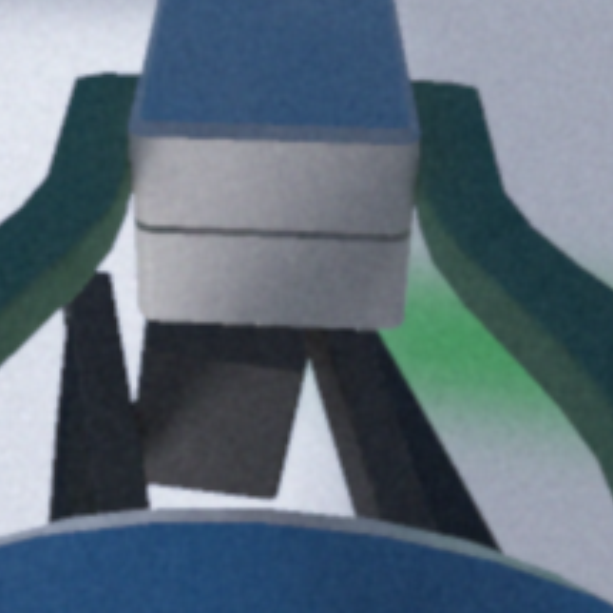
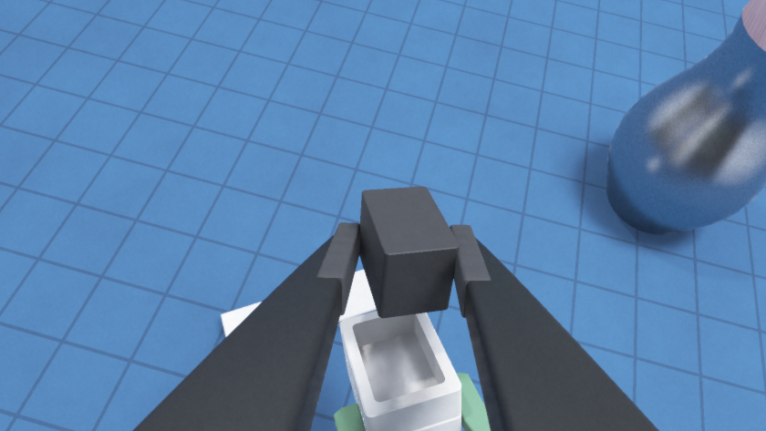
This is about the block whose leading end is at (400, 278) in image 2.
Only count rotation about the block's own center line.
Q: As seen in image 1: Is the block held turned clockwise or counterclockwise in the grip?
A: Clockwise
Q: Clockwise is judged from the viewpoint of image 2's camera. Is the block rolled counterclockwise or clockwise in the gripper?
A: Counterclockwise
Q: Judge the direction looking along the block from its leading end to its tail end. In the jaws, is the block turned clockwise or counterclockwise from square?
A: Clockwise
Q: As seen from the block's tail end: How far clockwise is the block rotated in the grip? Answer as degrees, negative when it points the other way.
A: -16
